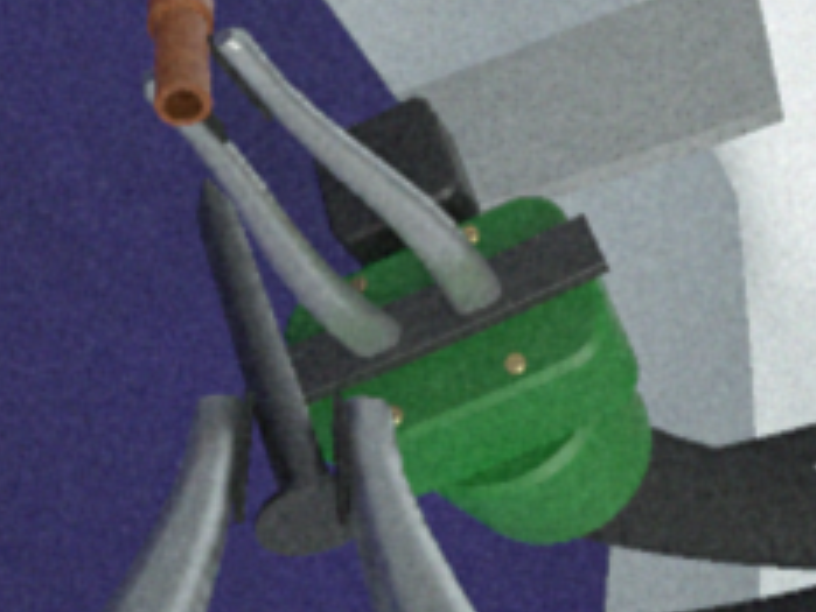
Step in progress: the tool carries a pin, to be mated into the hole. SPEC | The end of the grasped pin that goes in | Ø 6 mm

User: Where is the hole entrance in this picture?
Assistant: (182, 105)

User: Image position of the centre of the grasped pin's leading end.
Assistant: (205, 180)

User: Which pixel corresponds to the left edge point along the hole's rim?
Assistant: (162, 106)

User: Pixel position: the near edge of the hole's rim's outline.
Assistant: (181, 89)

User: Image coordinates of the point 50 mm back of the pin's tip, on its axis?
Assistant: (285, 428)

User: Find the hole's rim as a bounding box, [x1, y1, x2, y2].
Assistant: [162, 89, 202, 121]

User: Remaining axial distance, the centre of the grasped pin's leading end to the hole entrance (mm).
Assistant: 20 mm

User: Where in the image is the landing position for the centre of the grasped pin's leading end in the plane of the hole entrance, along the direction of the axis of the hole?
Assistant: (201, 99)

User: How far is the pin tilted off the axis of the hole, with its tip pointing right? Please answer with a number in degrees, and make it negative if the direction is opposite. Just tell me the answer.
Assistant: -8.1

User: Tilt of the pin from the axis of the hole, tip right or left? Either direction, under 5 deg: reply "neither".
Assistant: left

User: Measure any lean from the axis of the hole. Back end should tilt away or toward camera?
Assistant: away

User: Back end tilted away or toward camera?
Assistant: toward

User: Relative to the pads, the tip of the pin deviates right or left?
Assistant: left
